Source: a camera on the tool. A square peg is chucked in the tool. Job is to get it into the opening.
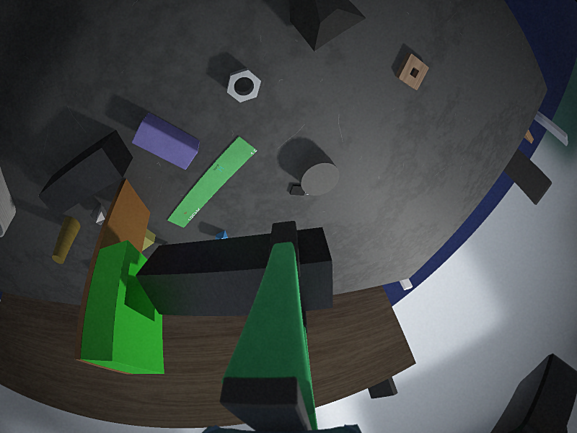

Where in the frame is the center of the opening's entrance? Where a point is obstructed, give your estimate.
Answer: [142, 291]

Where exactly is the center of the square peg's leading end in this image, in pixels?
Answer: [158, 279]

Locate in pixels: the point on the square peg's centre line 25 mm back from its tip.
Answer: [186, 278]

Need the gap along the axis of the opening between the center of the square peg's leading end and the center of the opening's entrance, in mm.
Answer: 20.0

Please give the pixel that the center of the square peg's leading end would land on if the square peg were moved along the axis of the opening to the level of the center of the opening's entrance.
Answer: [137, 283]

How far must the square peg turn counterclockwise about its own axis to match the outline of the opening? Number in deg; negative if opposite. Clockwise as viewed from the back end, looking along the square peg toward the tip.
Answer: 23

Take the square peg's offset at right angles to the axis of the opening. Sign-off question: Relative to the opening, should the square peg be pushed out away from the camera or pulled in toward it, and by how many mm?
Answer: Out away from the camera, 2.9 mm

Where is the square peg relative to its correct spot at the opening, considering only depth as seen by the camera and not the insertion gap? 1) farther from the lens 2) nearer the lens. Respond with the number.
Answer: 2

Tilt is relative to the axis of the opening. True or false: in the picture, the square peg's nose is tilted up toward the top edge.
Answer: True

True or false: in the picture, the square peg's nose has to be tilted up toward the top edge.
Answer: False

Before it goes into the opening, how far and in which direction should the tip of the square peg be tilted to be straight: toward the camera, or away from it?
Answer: 6° toward the camera
